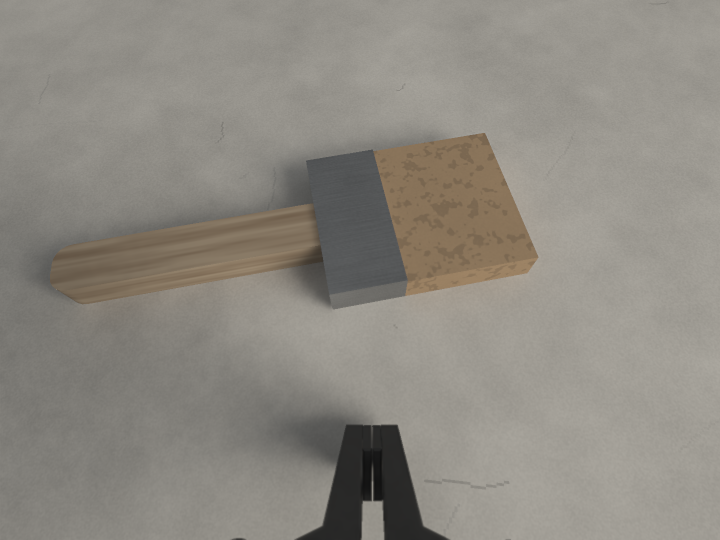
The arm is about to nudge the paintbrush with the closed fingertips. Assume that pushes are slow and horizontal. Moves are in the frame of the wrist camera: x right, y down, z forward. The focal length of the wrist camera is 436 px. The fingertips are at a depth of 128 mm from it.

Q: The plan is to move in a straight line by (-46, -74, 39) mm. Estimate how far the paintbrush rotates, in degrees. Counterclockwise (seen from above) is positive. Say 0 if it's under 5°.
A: -22

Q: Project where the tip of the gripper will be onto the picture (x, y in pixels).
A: (248, 213)

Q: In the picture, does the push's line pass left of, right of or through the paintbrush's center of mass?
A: Left of it
